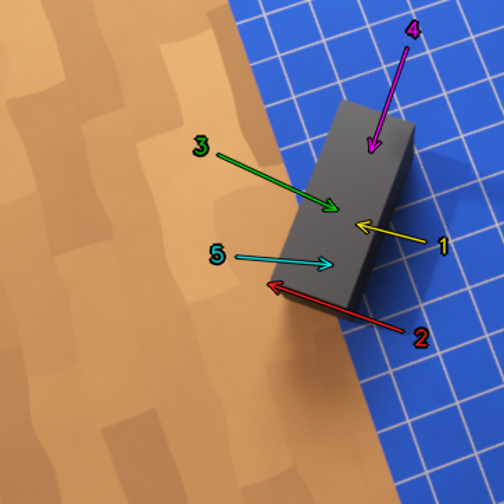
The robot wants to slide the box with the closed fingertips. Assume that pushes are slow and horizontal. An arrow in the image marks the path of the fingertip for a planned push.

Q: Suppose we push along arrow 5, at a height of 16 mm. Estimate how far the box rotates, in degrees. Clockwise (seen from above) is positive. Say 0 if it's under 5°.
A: -32
